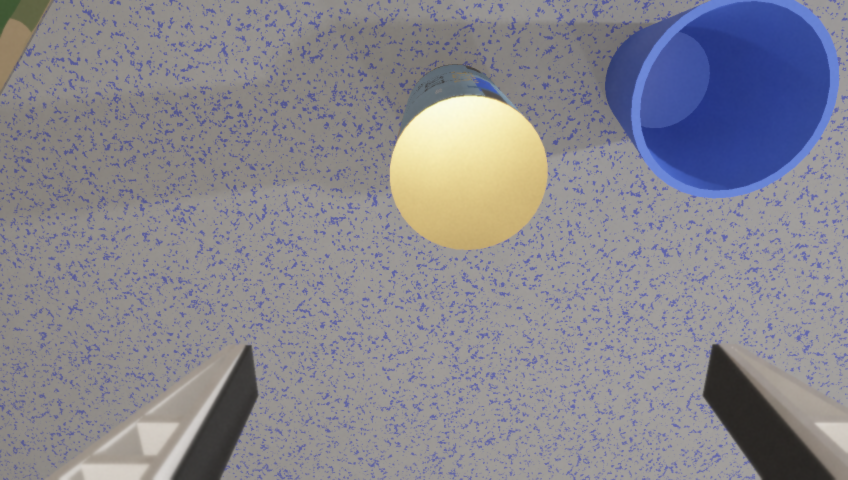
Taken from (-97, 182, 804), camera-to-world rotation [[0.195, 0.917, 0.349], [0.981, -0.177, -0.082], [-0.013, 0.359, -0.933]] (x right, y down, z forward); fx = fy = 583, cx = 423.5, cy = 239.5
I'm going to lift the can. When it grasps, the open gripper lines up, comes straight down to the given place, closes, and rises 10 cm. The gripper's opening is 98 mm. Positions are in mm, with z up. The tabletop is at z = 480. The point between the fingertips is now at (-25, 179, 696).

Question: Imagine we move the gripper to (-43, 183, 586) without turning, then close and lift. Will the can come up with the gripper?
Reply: Yes

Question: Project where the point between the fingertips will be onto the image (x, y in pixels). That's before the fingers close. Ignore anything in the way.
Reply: (462, 165)
